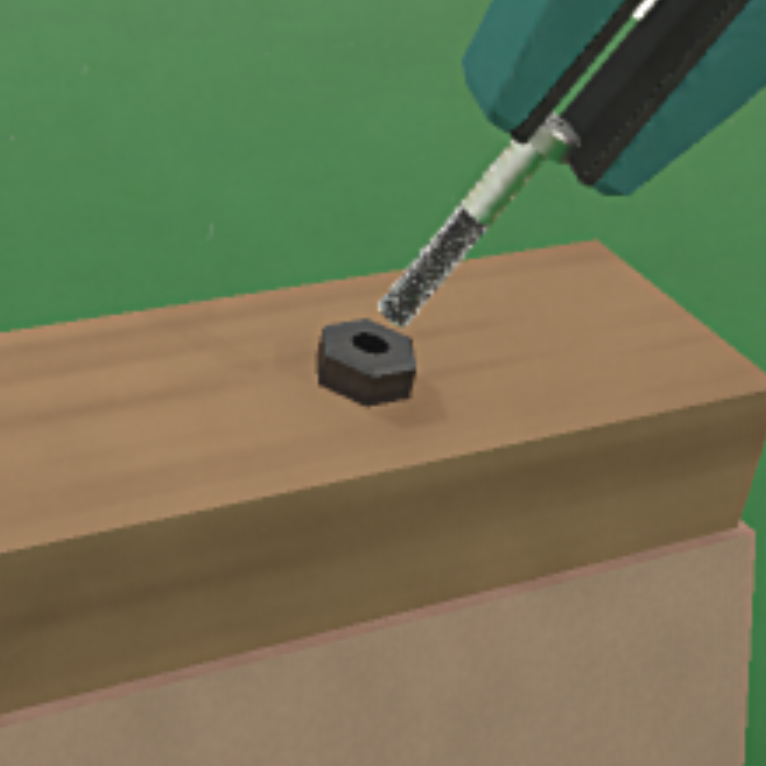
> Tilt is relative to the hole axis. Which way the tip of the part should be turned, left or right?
It should be turned to the right.
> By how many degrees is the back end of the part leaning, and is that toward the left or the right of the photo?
25°, toward the right.
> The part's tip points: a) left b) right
a
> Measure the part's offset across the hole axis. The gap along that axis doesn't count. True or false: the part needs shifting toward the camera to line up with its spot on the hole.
False
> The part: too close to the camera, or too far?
Too close
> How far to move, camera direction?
4.7 mm away from the camera.
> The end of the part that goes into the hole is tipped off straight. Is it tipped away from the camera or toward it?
toward
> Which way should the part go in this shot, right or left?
It should go left.
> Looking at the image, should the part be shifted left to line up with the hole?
Yes
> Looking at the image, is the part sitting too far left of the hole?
No
